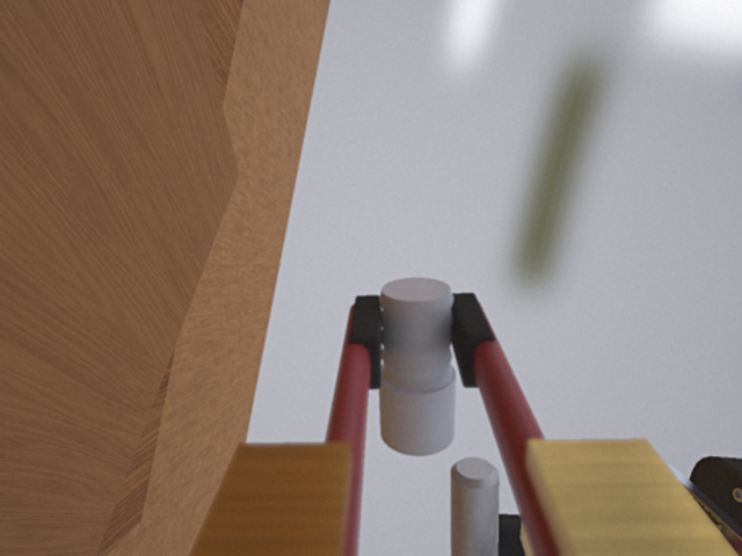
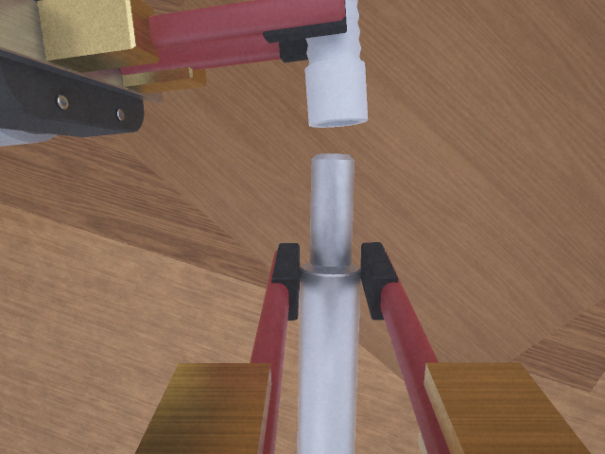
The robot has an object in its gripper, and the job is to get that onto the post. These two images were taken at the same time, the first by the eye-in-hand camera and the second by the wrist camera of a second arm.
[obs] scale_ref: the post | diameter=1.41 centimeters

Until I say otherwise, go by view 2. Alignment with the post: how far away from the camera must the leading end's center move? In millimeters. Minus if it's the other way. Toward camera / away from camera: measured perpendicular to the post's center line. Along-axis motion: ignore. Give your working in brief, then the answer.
View 2: leading end at (338,123), post at (333,154)
View 1: leading end at (417,432), post at (474,467)
Let g be the gap along the axis, d the offset away from view 2's camera, and s the offset to the right in view 2
s ≈ 1.5 mm
In view 2 it looks 11.0 mm out along the axis: 1.0 g - 0.04 d = 11.0
In view 1 it looks -16.1 mm across the axis (right is positive): -0.97 d - 0.25 s = -16.1
Solving: g = 11.6 mm, d = 16.2 mm
Final answer: -16.2
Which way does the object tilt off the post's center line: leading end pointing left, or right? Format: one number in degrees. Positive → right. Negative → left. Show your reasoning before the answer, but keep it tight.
Leading end at (338,123)
20 mm back along its center line: (334,65)
If it were straight, that would be at (339,65)
The difference has a component of 5.2 px left
At about 2.84 px/mm, that's 5.2 / 2.84 = 1.8 mm
Its rear end leans asin(1.8 / 20) = 5° that way, so its leading end points right
Final answer: 5
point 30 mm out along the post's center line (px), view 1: (475,372)
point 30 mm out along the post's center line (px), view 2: (335,57)
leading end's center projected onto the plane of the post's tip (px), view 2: (337,156)
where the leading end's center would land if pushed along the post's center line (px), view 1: (418,468)
